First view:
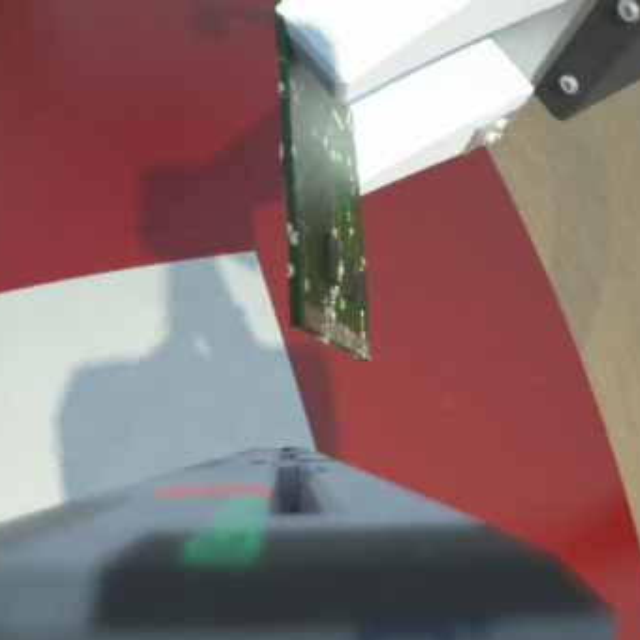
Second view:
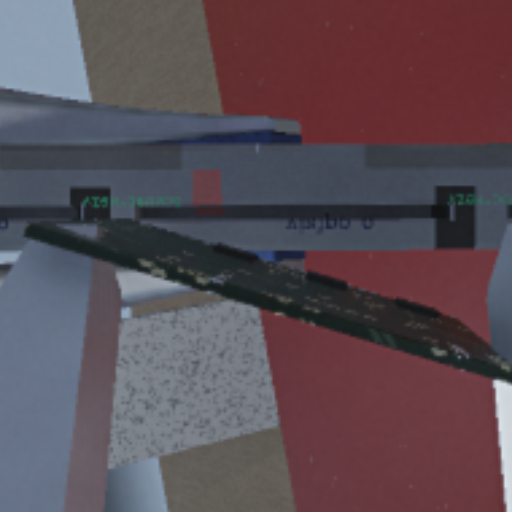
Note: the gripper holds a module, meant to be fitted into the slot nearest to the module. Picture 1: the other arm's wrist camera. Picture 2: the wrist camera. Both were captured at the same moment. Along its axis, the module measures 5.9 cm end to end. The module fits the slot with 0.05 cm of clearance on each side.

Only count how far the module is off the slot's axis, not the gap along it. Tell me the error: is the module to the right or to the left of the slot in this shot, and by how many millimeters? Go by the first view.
To the right, 9.7 millimeters
